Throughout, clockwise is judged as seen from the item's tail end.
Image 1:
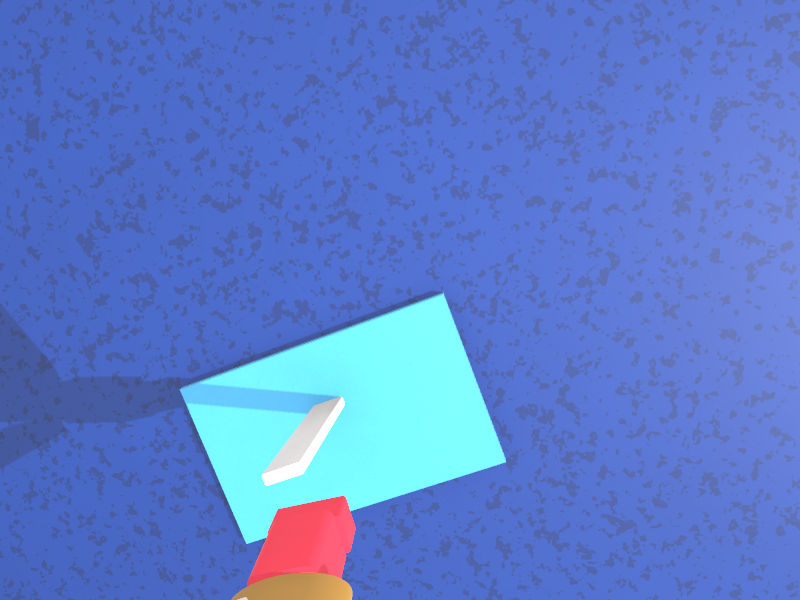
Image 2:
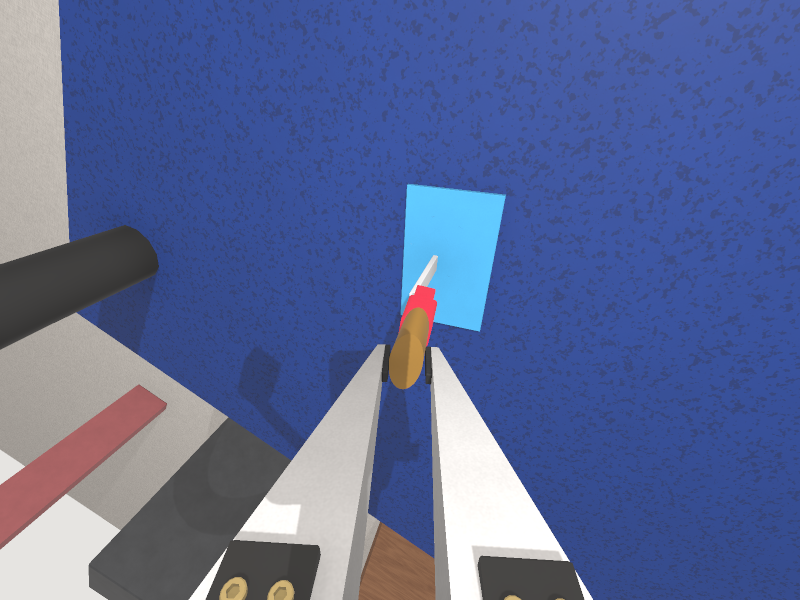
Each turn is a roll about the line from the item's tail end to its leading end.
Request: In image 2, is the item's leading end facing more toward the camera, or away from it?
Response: away

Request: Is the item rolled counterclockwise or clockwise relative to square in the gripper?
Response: clockwise
